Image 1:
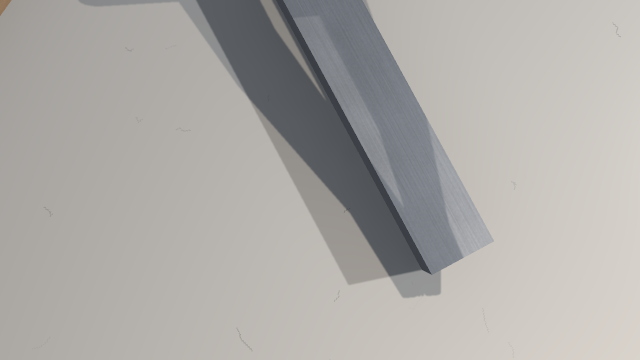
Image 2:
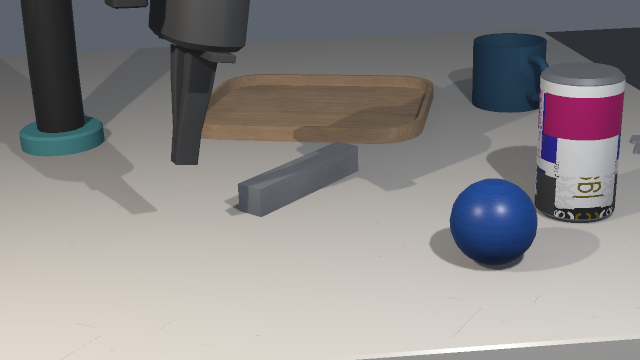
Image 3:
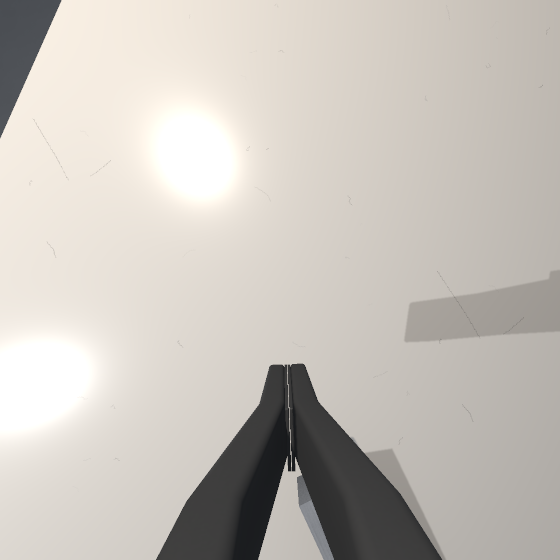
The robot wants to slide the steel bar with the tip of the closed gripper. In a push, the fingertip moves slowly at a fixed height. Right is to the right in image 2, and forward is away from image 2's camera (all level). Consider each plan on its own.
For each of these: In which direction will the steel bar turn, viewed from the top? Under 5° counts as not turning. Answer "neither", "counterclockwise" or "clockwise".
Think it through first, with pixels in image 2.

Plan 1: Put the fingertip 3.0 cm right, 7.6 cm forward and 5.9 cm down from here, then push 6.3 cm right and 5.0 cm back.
Center of mass: (301, 176)
Path: (235, 195) to (302, 214)
Looking along the push, its line passes 5.4 cm right of the center of mass.
Pushing on the right turns it counterclockwise.
Answer: counterclockwise

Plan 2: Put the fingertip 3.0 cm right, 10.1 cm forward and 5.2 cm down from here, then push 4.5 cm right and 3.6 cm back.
Center of mass: (301, 176)
Path: (236, 178) to (282, 190)
Looking along the push, its line passes 3.5 cm right of the center of mass.
Pushing on the right turns it counterclockwise.
Answer: counterclockwise
